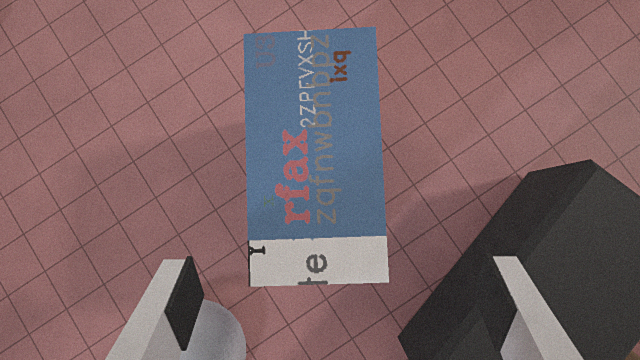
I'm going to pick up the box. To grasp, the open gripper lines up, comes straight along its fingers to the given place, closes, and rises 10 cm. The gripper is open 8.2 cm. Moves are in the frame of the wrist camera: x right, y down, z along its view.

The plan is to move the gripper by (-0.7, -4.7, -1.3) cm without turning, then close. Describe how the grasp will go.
The fingers miss it, and close on air.

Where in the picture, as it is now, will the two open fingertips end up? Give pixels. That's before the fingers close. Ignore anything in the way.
(157, 110) and (472, 102)
